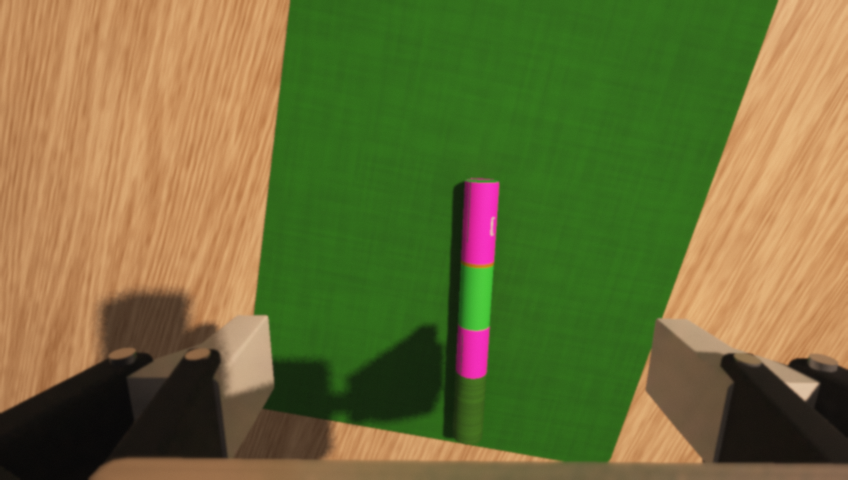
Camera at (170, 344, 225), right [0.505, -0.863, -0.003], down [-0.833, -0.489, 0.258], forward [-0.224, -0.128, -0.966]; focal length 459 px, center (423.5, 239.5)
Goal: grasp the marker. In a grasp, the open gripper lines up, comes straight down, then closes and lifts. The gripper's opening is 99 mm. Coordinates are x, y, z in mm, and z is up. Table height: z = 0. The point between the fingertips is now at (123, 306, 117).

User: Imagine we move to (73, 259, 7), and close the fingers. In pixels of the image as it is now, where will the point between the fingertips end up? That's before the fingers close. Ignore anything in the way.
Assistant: (471, 366)

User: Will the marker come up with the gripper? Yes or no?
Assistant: Yes

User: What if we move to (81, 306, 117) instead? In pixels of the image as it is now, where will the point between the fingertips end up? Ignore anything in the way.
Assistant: (382, 470)

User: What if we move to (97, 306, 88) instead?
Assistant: (412, 373)

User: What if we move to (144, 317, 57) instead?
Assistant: (452, 218)

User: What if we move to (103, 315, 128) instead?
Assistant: (387, 426)

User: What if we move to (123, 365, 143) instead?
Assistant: (201, 283)

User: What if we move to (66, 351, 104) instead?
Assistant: (230, 412)

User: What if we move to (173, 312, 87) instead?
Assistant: (523, 166)

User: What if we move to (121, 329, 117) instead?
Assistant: (380, 319)
